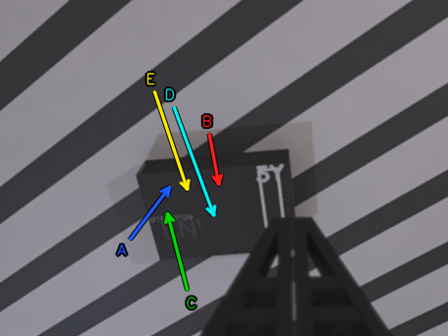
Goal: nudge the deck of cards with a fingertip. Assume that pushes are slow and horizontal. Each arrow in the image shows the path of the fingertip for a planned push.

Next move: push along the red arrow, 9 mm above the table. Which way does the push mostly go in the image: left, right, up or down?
down

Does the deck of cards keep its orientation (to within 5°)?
Yes
